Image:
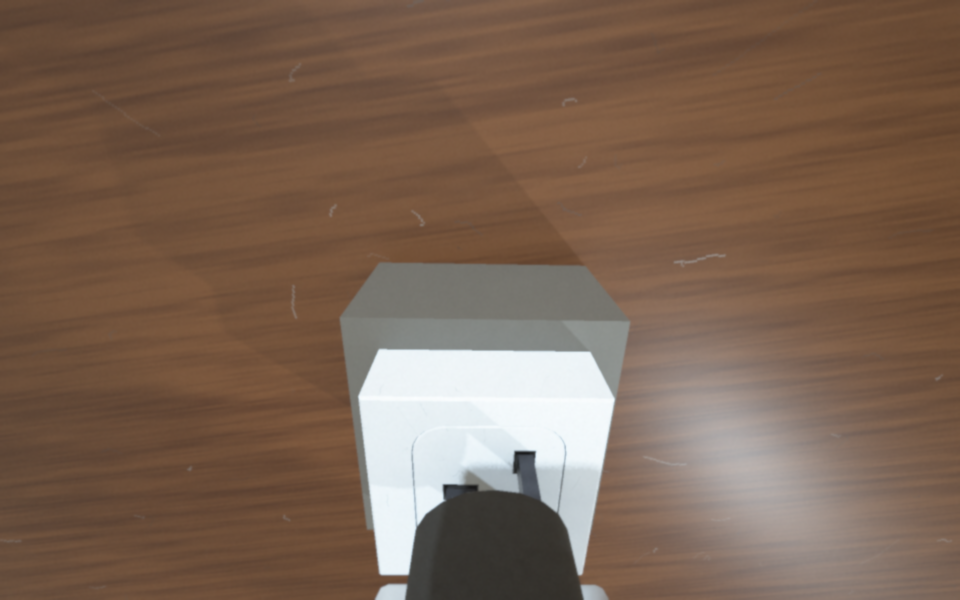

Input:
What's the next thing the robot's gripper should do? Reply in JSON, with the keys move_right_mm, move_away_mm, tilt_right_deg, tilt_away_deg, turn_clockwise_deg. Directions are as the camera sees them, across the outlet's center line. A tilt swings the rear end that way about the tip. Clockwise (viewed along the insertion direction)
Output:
{"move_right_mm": -0.1, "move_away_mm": 0.1, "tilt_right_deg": 0, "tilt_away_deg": 0, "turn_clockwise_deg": 0}

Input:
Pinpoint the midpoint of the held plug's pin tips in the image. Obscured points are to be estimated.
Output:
[488, 492]

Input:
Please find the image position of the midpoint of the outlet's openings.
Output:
[487, 492]

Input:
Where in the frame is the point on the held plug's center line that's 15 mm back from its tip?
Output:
[490, 544]

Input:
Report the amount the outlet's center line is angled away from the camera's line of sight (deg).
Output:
49

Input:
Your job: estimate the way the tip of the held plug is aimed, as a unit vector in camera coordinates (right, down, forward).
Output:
[-0.01, -0.39, 0.92]

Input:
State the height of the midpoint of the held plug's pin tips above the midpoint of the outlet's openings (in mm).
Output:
0

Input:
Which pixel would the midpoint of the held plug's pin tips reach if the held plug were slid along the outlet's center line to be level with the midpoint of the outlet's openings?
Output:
[488, 492]

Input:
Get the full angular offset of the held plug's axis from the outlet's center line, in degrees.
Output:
0
